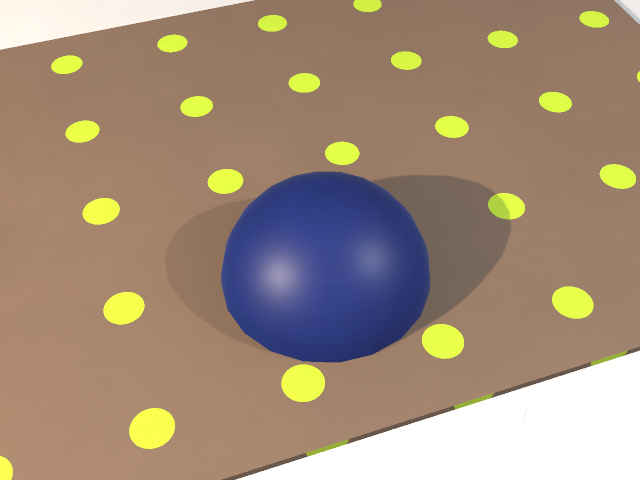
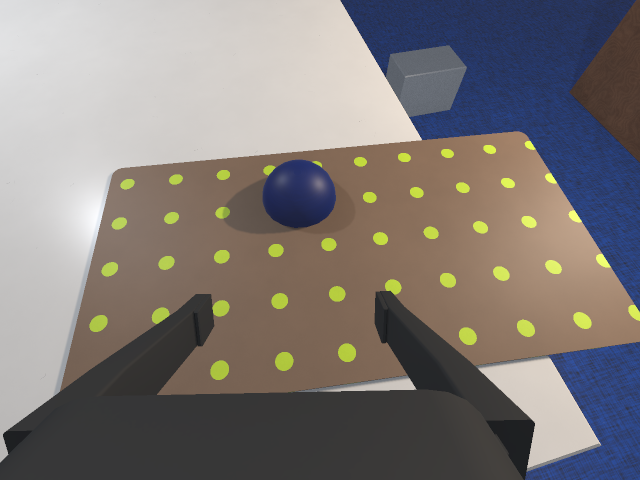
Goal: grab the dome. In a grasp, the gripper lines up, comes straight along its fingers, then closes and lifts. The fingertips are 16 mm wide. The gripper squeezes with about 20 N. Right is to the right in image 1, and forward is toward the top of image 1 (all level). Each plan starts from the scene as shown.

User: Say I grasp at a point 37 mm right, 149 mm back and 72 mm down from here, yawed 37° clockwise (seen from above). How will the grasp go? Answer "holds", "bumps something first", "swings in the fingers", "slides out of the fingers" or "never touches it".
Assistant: slides out of the fingers

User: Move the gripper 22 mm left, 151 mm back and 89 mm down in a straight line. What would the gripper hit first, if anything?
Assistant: The dome

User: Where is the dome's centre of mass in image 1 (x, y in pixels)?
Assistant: (325, 249)

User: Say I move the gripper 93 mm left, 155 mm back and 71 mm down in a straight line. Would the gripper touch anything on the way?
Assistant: No

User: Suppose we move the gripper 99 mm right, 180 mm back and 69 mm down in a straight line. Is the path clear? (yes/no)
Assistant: yes
